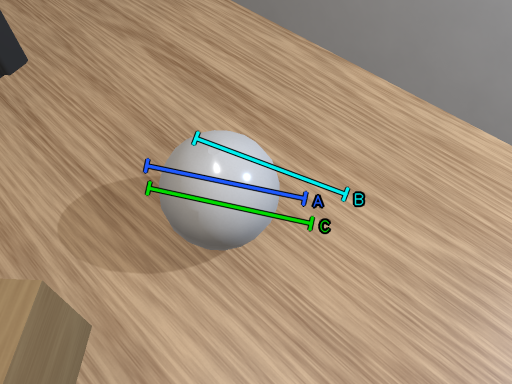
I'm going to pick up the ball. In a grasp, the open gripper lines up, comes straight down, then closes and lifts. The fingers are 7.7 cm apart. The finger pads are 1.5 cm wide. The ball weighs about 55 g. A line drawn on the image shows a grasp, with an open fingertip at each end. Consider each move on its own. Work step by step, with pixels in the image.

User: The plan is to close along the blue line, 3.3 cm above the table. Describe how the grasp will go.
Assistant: Open fingertips: [146, 165] and [304, 198]
Way in: clear.
The fingers overlap it by 2.3 cm from their tips.
Width at the pads: 5.4 cm
Once gripped, the pads press on it about 10° from head-on.
Weight: about 55 g
Center of mass: [220, 190], 0.2 cm horizontally from the middle of where it's gripped
The pads can hold that.
Answer: It's held firmly, and lifts cleanly.

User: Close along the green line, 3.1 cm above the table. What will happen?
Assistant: Open fingertips: [148, 188] and [311, 223]
Way in: clear.
The fingers overlap it by 2.5 cm from their tips.
Width at the pads: 5.5 cm
Once gripped, the pads press on it about 15° from head-on.
Weight: about 55 g
Center of mass: [220, 190], 0.9 cm horizontally from the middle of where it's gripped
The pads can hold that.
Answer: It's held firmly, and lifts cleanly.
